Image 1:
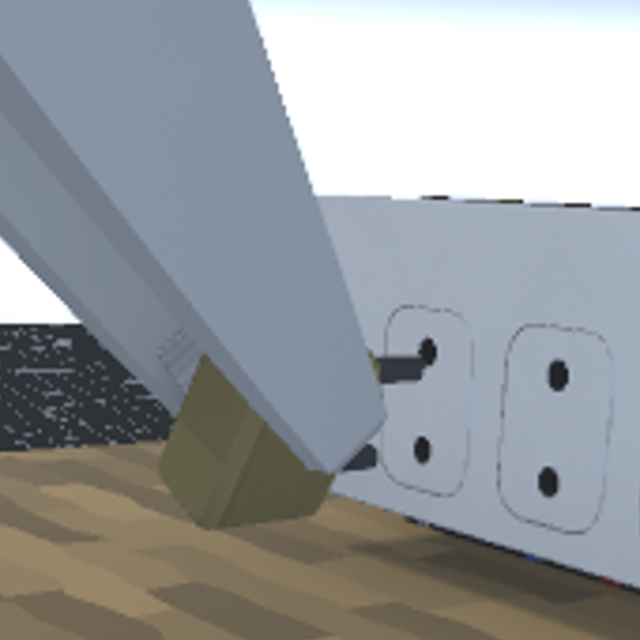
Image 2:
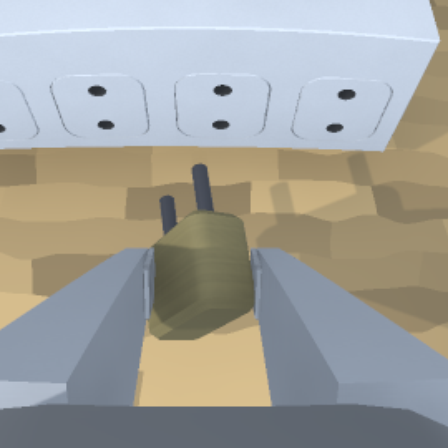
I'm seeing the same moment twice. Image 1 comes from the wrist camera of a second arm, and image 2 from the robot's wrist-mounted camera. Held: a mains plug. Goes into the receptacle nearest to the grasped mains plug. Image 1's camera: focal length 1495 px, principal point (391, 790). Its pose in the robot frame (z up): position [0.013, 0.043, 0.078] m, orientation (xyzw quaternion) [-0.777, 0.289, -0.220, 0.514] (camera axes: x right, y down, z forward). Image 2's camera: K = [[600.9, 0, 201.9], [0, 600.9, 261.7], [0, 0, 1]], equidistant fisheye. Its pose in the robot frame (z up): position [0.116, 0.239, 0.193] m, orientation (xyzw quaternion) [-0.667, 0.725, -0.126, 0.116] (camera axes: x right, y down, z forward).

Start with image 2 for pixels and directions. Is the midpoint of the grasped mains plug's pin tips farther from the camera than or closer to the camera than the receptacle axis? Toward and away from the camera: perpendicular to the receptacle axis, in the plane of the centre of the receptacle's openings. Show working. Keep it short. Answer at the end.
Image 2: tip at (182, 182), receptacle at (221, 108)
Image 1: tip at (394, 413), receptacle at (553, 429)
Let g be the gap along the axis, d the offset away from image 2's camera, and s the offset to the right in image 2
s ≈ -11.5 mm
In image 2 it looks 21.1 mm out along the axis: 0.82 g + 0.56 d + 0.02 s = 21.1
In image 1 it looks -4.8 mm across the axis (down is positive): 0.98 d + 0.2 s = -4.8
Solving: g = 27.8 mm, d = -2.6 mm
Answer: closer

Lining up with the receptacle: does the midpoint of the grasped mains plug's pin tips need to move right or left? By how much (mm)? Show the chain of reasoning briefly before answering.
Tip at (182, 182), receptacle at (221, 108)
Gap along the axis ≈ 27.6 mm
Pushed straight in, it lands at (184, 103)
Its miss has a component of 37.4 px left
Scale that way ≈ 3.26 px/mm
Offset = 37.4 / 3.26 = 11.5 mm
Answer: 11.5 mm right

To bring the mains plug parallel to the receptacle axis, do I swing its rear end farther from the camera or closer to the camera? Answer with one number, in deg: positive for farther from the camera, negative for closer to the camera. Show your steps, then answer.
If it were straight, the mains plug would be seen about 63° from end-on
It's seen about 62° from end-on
Its rear end leans 63 - 62 = 1° closer to the camera, so its tip points farther from the camera
Answer: 1

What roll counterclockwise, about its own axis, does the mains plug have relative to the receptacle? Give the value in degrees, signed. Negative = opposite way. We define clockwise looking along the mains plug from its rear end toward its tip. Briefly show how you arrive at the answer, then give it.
Across its tip, its midline runs from (175, 181) to (188, 183)
Matched to the receptacle, that would run from (174, 183) to (189, 182)
So it's rolled about 31° clockwise
Answer: -31

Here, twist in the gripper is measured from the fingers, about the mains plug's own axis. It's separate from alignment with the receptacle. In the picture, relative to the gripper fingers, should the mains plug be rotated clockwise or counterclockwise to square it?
It should be rotated counterclockwise.

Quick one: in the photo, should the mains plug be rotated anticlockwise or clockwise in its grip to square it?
It should be rotated anticlockwise in its grip.

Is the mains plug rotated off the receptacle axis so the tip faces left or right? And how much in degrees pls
8° left

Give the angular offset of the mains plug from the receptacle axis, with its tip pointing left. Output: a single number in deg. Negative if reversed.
8
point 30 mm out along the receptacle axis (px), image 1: (423, 439)
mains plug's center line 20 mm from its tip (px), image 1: (309, 419)
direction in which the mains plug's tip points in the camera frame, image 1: [0.70, -0.22, 0.68]
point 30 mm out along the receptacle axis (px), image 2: (222, 195)
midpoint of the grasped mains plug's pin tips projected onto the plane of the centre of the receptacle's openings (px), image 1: (512, 406)
